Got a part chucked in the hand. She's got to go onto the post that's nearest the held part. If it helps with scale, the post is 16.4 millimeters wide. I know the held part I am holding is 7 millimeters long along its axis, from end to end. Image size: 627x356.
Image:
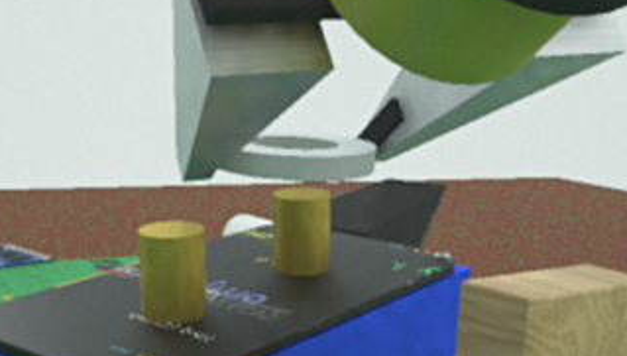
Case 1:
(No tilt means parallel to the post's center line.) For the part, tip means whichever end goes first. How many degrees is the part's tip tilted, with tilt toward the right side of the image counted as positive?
-3°
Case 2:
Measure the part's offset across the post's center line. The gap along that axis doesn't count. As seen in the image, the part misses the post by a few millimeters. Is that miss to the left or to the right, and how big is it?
To the left, 2.8 mm
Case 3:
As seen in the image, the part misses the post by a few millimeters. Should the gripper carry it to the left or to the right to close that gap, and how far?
To the right, 2.8 mm
